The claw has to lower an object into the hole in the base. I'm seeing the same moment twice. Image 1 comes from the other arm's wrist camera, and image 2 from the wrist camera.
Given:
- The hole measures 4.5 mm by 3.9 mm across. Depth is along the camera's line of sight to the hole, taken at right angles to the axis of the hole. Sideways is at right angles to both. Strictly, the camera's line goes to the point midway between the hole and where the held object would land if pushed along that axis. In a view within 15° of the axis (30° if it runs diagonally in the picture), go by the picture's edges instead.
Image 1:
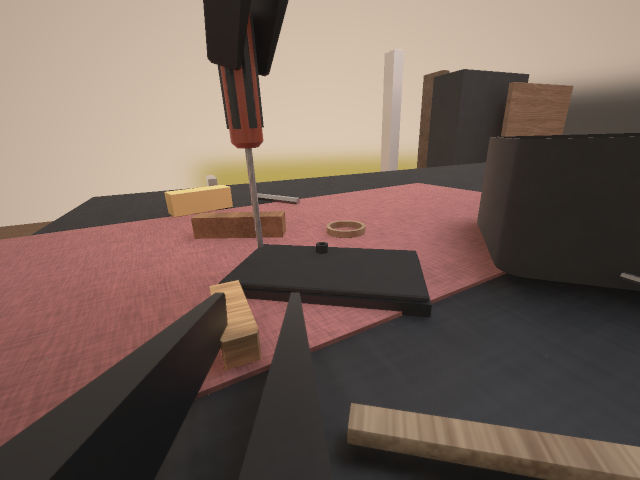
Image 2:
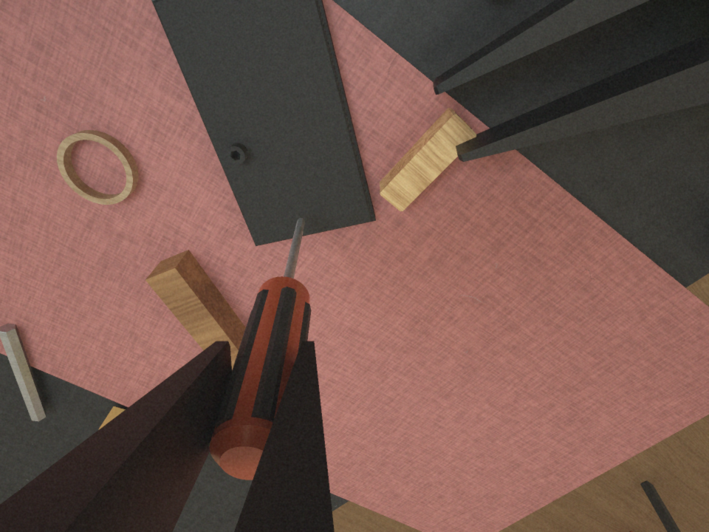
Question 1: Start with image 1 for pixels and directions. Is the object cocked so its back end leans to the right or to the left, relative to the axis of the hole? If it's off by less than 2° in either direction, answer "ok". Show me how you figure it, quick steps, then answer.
Leading end at [260, 246]
50 mm back along its center line: [250, 166]
If it were straight, that would be at [252, 165]
The difference has a component of 1.1 px to the left
At about 1.78 px/mm, that's 1.1 / 1.78 = 0.6 mm
Its back end leans asin(0.6 / 50) = 1° that way, so its leading end points to the right
So: ok
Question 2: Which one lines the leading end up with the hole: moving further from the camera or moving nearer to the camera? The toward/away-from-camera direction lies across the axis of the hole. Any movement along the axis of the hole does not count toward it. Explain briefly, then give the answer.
Image 1: leading end at [260, 246], hole at [321, 243]
Image 2: leading end at [301, 221], hole at [235, 155]
Let g be the gap along the axis, d the offset away from image 1's camera, and s the offset to the right in image 1
s ≈ -39.9 mm
In image 1 it looks -0.6 mm out along the axis: 0.94 g + 0.34 d + 0.04 s = -0.6
In image 2 it looks 1.8 mm out along the axis: 0.41 g + 0.9 d - 0.18 s = 1.8
Solving: g = 3.9 mm, d = -7.7 mm
So: further
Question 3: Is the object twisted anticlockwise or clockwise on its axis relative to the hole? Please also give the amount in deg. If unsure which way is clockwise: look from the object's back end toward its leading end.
Hard to tell from this view: probably between 19° clockwise and 11° anticlockwise. I'd look again from closer, or from another side.
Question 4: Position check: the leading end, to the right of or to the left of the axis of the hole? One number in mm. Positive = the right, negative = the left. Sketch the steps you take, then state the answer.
Leading end at [260, 246], hole at [321, 243]
Gap along the axis ≈ 3.7 mm
Pushed straight in, it lands at [261, 252]
Its miss has a component of 61.2 px to the left
Scale that way ≈ 1.53 px/mm
Offset = 61.2 / 1.53 = 40.0 mm
So: -40.0
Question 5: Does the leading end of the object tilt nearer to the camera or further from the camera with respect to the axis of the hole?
further
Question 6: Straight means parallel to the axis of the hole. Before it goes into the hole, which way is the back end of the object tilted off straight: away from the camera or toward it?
The back end is tilted 3° toward the camera.
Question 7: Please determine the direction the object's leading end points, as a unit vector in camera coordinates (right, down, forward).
[0.04, 0.93, 0.38]
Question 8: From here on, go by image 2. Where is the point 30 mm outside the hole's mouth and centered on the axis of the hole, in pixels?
[213, 179]
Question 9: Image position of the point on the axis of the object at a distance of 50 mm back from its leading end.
[288, 277]
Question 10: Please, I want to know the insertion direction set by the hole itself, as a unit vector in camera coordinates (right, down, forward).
[0.03, -0.52, 0.85]
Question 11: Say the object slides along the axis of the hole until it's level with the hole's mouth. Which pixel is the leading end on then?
[302, 217]
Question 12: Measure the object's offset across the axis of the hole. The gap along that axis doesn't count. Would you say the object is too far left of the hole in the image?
No
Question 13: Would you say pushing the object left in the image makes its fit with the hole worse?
No
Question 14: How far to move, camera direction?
10.1 mm toward the camera.
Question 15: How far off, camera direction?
10.1 mm too far from the camera.
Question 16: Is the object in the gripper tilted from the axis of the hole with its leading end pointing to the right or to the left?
left
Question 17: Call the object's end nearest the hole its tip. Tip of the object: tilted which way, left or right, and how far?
2° to the left
